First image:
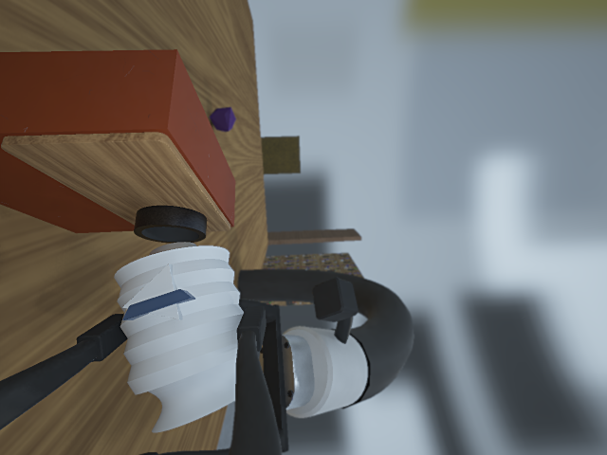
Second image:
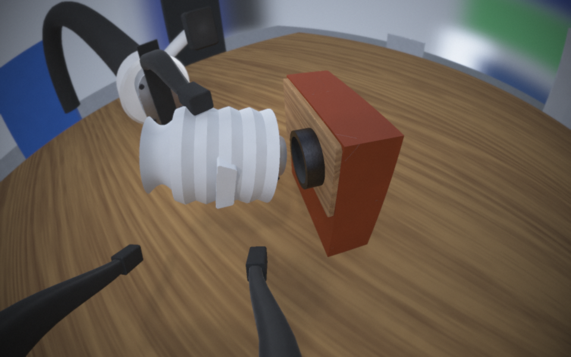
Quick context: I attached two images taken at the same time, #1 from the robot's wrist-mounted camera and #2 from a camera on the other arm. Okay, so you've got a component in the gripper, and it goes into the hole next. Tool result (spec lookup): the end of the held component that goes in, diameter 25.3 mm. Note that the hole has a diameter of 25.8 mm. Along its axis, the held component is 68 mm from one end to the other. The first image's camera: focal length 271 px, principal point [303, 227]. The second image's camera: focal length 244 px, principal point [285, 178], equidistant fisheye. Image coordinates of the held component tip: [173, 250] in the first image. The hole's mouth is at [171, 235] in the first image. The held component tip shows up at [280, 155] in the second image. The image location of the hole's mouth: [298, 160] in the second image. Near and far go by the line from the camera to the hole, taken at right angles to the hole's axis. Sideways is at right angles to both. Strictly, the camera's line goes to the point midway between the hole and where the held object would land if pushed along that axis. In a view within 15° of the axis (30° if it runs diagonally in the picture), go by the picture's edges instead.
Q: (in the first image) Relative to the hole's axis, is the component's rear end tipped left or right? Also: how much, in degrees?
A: right, 14 degrees
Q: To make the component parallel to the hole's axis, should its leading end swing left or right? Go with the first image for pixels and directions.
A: right
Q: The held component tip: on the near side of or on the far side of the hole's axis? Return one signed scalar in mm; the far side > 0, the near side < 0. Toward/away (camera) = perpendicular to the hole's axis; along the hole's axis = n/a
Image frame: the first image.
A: -3.7
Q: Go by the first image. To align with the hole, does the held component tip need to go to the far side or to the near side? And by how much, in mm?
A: far side, 3.7 mm
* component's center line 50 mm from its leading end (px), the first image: [195, 359]
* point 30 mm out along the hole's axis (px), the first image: [165, 297]
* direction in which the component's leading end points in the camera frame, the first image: [-0.32, -0.90, 0.30]
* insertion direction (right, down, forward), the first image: [-0.05, -0.95, 0.31]
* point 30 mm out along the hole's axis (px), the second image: [242, 172]
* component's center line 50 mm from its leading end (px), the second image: [183, 154]
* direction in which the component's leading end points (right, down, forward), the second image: [0.95, -0.01, 0.33]
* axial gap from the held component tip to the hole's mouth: 8.8 mm
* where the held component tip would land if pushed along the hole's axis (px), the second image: [296, 152]
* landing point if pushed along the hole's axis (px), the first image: [175, 233]
